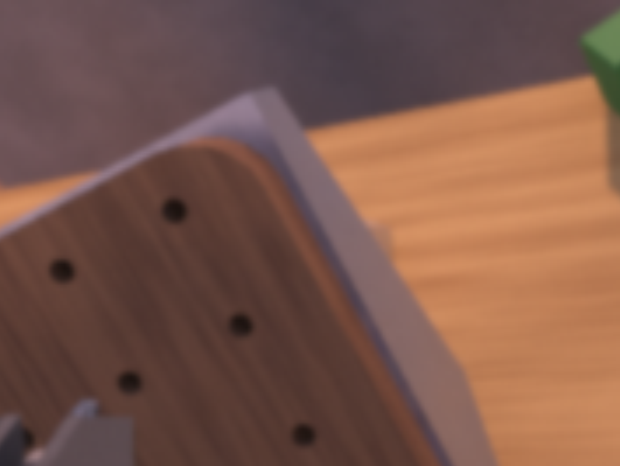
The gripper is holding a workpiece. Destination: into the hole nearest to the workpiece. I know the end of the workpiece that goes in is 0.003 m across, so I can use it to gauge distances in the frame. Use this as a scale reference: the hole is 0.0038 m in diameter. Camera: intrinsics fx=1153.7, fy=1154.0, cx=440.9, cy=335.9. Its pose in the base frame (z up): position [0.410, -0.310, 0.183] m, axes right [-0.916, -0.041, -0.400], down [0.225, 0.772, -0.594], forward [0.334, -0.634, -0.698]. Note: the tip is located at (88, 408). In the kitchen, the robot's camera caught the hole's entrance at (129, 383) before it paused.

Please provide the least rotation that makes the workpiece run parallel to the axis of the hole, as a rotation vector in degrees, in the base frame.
[7, 1, 1]

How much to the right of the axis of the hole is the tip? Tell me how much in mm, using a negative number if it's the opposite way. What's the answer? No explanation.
-2

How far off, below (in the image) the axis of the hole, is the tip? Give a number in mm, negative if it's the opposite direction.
0

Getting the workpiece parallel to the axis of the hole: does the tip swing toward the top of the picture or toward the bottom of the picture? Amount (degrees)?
Can't tell exactly from this view: somewhere between 47° up and 23° down. A closer look or another angle would help.

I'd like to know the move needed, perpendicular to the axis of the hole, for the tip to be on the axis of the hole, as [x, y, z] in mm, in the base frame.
[-2.3, -0.2, -0.7]

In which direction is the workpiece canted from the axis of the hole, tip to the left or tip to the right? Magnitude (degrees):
Hard to tell from this view: probably between 47° left and 21° right. A closer look or another angle would help.

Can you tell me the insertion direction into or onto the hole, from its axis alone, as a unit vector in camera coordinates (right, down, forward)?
[0.02, -0.24, 0.97]

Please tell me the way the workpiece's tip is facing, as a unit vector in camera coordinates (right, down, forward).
[-0.02, -0.35, 0.94]

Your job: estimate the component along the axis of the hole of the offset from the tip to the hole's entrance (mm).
11 mm

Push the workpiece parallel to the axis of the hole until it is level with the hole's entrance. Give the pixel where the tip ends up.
(113, 384)

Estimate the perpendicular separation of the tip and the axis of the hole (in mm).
2 mm
